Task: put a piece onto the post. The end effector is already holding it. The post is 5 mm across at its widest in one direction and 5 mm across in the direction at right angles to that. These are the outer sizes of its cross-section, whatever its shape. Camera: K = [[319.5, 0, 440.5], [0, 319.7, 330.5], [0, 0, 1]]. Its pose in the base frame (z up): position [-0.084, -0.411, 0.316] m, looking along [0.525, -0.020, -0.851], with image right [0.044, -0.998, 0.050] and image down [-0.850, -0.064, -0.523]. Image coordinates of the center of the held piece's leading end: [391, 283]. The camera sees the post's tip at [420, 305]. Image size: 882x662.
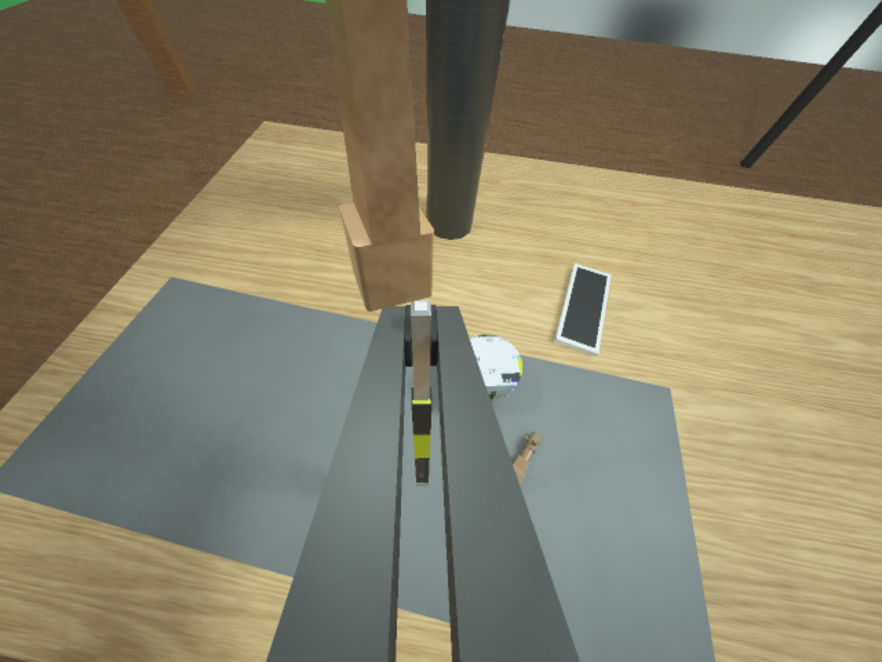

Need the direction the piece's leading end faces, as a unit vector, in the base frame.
[-0.14, -0.01, -0.99]
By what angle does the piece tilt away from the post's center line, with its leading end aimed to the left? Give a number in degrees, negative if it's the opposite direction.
0
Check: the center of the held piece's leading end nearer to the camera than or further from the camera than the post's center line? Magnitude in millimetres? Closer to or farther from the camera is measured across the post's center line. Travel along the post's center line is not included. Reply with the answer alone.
2.4 mm nearer
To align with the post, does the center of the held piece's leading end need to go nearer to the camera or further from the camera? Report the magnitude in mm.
2.4 mm further
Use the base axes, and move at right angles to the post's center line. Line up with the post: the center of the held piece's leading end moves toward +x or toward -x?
+x
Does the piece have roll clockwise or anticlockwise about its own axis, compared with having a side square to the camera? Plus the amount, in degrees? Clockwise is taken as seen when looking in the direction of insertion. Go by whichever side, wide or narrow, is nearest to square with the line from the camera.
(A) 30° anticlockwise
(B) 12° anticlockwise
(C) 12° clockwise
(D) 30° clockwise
B
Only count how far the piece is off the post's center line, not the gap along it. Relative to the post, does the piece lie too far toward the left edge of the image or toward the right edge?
It lies too far toward the left edge.
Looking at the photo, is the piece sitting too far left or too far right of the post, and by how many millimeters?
Too far left, 6.5 mm
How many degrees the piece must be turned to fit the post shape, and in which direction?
19° clockwise
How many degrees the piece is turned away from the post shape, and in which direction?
19° counterclockwise
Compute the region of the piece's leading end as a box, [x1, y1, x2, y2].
[352, 257, 433, 313]
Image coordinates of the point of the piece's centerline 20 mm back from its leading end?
[382, 195]
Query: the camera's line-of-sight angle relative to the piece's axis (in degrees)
48
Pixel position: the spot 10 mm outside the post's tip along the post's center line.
[420, 274]
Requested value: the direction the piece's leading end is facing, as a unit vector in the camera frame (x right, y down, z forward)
[-0.04, 0.64, 0.77]
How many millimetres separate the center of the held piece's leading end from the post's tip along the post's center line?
9.9 mm
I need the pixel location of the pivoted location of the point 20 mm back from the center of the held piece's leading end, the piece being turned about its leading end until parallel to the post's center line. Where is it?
[382, 195]
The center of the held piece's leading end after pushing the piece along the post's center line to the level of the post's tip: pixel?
[394, 313]
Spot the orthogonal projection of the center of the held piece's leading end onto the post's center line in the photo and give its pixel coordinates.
[420, 275]
